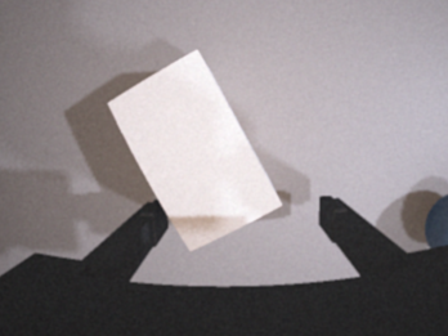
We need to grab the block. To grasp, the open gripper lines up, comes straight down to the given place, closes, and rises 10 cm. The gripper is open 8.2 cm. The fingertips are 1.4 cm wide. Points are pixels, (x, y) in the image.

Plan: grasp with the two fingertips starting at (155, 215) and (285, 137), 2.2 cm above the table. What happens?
It's held firmly, and lifts cleanly.
